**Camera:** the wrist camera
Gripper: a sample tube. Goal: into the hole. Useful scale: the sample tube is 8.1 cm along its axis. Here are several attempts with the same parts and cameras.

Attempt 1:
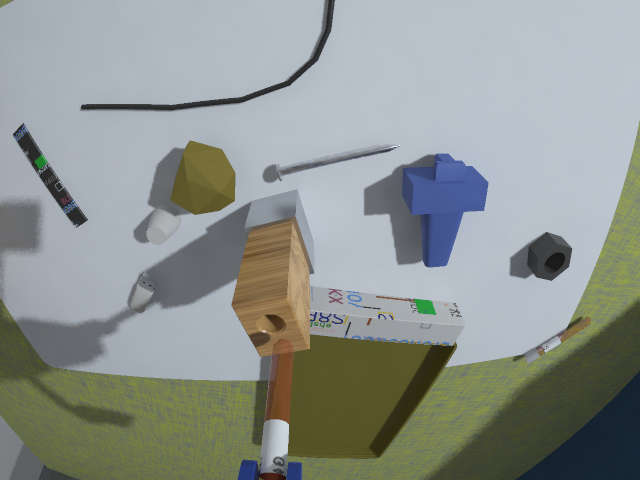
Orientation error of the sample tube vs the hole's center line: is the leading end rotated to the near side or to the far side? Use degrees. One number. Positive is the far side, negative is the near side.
0
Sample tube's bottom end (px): [283, 341]

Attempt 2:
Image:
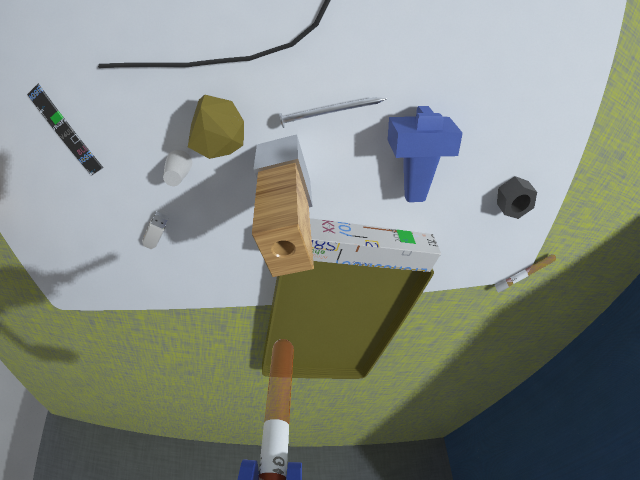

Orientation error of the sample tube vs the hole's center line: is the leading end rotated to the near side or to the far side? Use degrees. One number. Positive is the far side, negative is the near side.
11
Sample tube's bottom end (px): [283, 341]
